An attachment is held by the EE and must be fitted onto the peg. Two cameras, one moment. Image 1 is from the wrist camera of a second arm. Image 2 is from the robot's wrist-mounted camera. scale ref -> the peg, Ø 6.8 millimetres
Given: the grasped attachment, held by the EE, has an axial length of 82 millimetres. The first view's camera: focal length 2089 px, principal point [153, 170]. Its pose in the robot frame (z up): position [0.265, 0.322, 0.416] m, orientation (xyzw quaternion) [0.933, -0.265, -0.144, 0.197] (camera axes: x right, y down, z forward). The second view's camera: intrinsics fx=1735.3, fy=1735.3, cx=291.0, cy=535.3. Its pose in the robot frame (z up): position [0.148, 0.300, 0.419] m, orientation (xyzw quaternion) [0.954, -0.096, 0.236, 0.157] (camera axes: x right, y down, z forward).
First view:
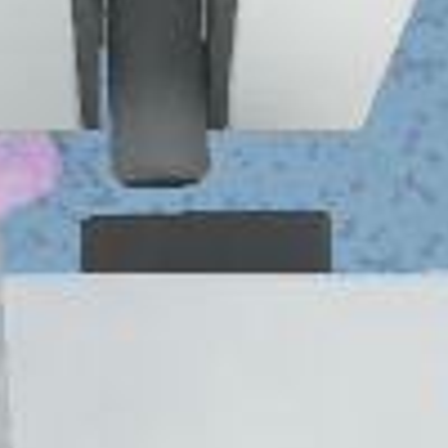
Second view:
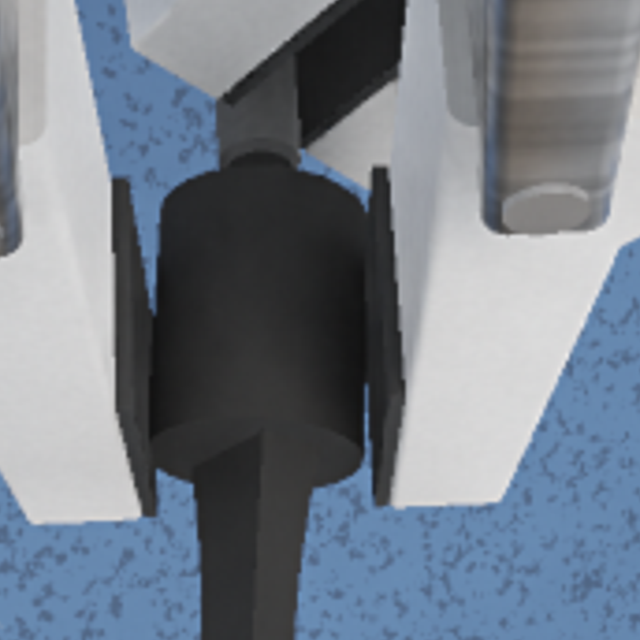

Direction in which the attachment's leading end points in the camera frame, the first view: [-0.02, -1.00, 0.05]
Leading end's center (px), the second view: [264, 215]
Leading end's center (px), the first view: [205, 214]
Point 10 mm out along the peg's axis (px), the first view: [166, 330]
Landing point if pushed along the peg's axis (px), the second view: [263, 195]
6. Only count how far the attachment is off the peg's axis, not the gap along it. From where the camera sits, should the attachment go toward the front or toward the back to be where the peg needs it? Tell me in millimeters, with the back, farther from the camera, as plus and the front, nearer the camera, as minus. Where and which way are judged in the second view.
-4.0 mm
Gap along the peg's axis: 1.9 mm
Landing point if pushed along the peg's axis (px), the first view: [204, 186]
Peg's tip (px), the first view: [160, 183]
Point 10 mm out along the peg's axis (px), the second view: [265, 277]
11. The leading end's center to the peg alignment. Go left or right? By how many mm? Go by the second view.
Left, 0.2 mm
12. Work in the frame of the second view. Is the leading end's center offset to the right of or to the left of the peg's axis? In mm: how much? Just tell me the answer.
Right, 0.2 mm
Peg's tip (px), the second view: [259, 169]
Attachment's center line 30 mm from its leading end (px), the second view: [250, 560]
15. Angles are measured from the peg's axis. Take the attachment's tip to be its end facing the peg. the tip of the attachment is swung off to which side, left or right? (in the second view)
right
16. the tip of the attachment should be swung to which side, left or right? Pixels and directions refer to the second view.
left
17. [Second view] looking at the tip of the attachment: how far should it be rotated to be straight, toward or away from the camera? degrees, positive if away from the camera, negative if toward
+3°
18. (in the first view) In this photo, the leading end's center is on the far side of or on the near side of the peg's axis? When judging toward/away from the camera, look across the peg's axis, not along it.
Far side
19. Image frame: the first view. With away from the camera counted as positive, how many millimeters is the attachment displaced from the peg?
2.6 mm
